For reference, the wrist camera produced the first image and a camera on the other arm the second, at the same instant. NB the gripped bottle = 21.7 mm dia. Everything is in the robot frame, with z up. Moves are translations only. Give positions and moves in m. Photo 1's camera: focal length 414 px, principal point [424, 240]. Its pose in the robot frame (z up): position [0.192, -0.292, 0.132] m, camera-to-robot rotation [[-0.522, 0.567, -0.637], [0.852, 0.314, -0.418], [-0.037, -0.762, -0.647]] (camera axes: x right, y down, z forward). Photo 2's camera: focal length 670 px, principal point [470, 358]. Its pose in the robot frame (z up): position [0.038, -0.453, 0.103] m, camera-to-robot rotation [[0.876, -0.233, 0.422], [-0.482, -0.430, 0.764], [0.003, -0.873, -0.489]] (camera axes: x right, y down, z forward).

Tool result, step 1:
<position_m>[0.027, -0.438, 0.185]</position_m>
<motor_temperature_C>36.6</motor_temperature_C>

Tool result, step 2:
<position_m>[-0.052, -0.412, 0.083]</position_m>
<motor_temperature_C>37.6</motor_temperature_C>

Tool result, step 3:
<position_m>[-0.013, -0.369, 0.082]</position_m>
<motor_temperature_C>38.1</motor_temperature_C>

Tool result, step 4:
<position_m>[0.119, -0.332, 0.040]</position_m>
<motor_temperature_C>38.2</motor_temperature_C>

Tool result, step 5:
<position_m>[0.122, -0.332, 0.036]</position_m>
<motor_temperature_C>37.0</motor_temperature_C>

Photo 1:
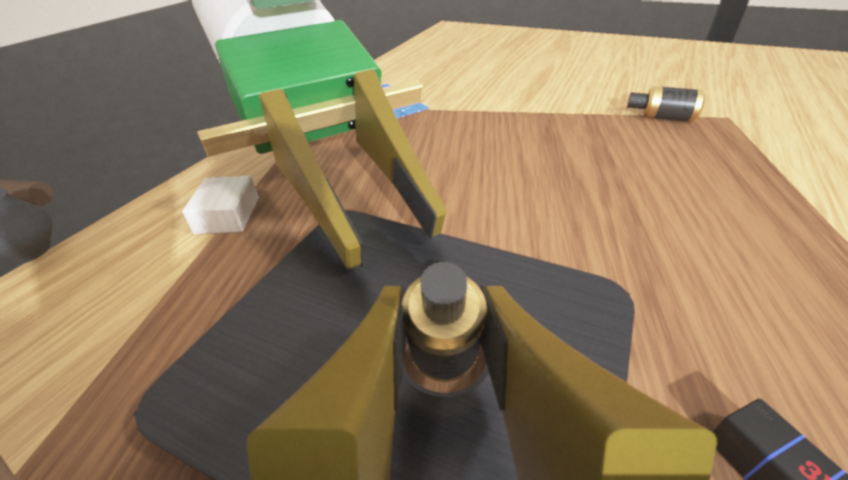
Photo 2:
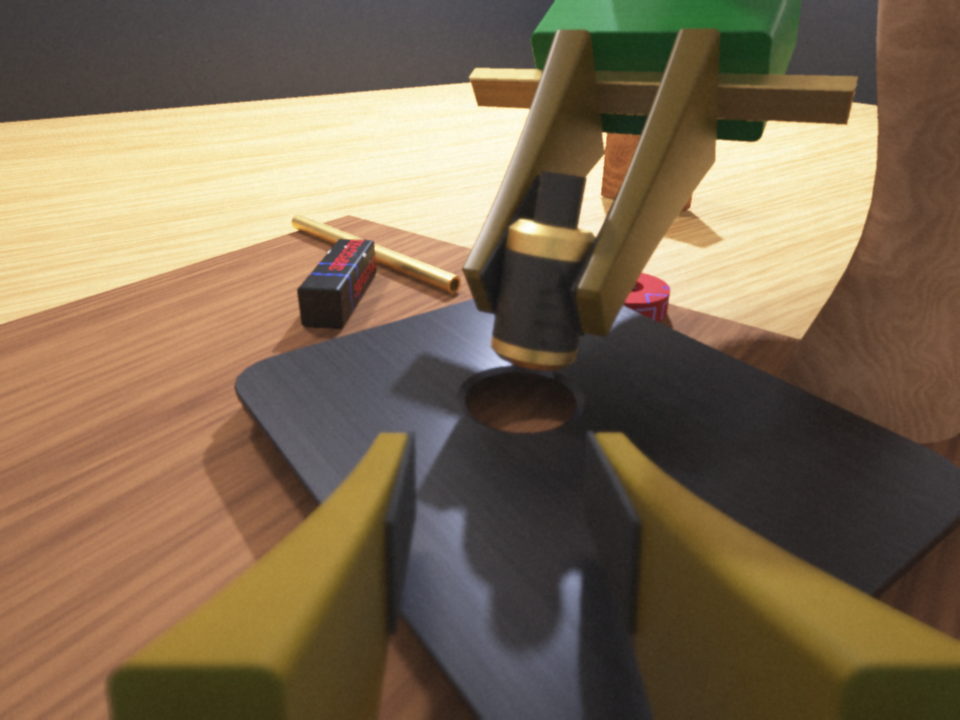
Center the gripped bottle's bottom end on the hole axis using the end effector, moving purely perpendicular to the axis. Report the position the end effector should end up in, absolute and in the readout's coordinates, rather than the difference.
[0.118, -0.334, 0.036]

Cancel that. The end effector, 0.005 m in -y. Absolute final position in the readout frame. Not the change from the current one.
[0.122, -0.337, 0.036]

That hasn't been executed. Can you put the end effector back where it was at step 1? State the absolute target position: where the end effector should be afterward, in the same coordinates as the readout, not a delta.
[0.027, -0.438, 0.185]
